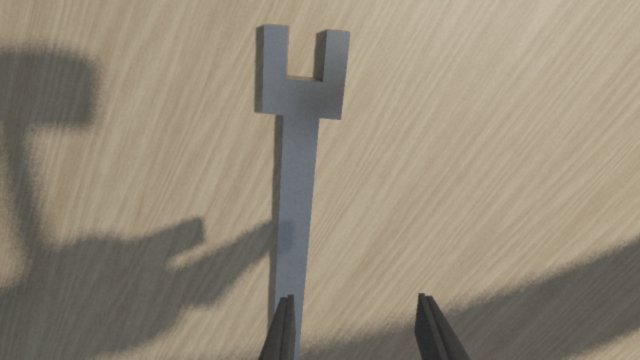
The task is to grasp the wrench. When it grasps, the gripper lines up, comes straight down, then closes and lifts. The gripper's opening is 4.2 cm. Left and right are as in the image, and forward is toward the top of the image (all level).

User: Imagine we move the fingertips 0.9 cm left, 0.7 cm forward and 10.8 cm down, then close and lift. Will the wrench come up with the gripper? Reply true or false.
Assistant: false
